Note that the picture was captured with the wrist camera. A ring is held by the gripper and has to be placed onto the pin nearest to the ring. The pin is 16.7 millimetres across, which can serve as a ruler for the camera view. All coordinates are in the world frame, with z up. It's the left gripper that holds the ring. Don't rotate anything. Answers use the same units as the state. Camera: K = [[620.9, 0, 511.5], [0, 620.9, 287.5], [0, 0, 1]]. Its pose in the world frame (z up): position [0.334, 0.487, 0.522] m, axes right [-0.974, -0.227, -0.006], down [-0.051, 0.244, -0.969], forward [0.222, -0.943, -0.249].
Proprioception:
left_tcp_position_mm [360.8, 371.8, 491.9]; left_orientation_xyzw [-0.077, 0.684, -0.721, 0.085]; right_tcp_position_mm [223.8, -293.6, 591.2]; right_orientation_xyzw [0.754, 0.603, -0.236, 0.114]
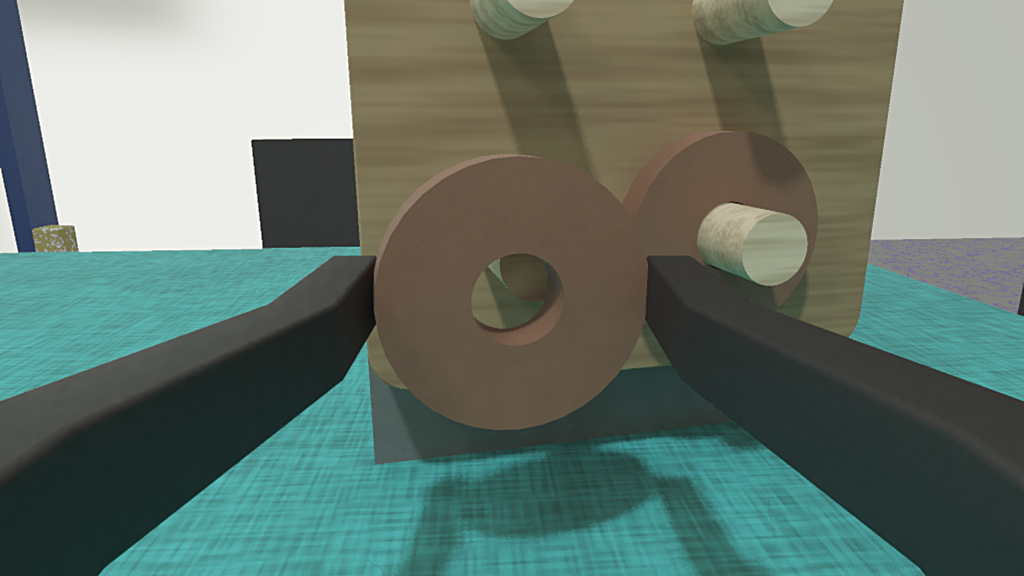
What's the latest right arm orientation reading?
[0.754, 0.603, -0.236, 0.114]
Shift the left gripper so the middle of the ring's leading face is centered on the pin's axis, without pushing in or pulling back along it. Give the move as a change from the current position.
[-6.9, -3.4, 3.8]
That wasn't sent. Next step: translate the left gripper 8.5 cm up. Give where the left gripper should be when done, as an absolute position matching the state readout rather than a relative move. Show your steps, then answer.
Now at [360.8, 371.8, 491.9]
Move by [0.0, 0.0, 85.0]
x: 360.8 + 0.0 = 360.8
y: 371.8 + 0.0 = 371.8
z: 491.9 + 85.0 = 576.9
Final answer: [360.8, 371.8, 576.9]
